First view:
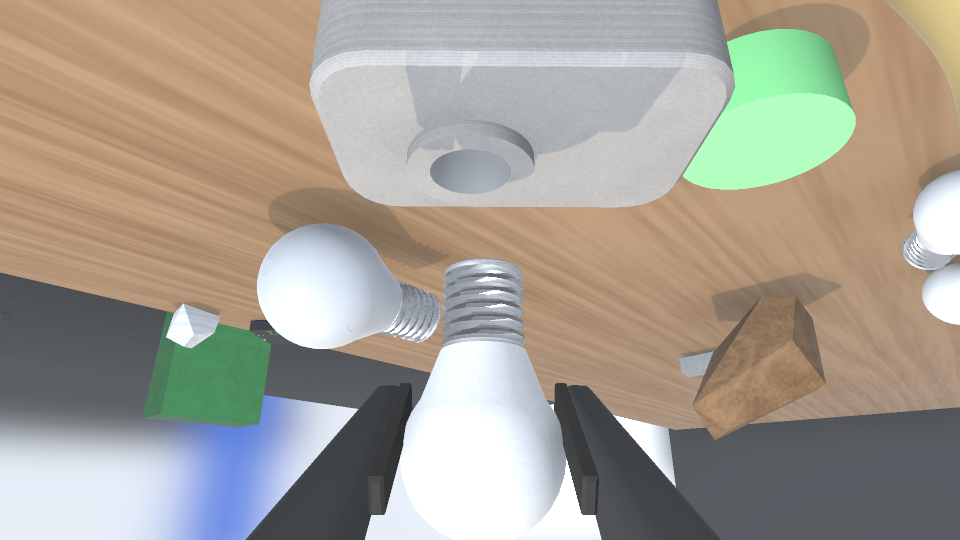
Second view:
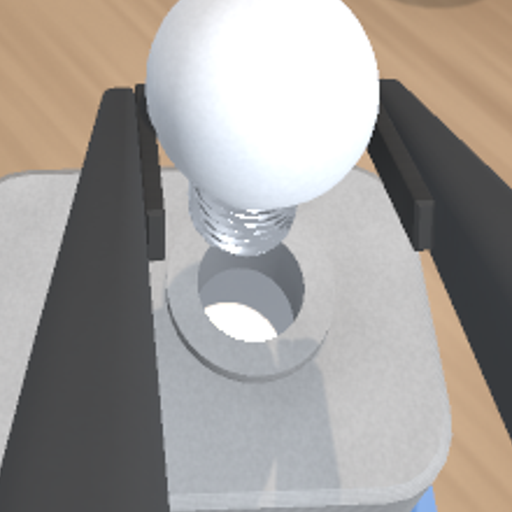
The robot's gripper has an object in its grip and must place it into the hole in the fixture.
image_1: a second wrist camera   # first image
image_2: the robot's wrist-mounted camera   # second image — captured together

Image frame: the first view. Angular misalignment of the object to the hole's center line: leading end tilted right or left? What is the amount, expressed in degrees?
0°
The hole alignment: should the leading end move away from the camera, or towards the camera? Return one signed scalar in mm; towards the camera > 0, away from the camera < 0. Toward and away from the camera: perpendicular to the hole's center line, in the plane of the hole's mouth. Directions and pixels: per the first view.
4
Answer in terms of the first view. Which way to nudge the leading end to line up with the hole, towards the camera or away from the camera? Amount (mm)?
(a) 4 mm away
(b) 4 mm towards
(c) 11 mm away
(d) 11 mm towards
b
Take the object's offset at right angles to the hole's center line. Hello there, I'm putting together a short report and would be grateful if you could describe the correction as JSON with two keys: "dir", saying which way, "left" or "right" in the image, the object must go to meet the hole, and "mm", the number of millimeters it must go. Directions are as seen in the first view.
{"dir": "left", "mm": 3}
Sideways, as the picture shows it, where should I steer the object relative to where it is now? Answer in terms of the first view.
Further left
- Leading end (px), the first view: (483, 272)
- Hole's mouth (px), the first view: (470, 173)
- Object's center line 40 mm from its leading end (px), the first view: (483, 475)
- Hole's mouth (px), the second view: (250, 283)
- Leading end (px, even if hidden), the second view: (241, 203)
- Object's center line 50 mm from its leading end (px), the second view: (270, 26)
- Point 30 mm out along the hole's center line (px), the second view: (266, 206)
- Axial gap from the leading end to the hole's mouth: 22 mm
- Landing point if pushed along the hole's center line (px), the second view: (232, 259)
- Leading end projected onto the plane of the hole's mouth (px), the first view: (483, 182)
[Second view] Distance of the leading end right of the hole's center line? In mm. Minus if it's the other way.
-4
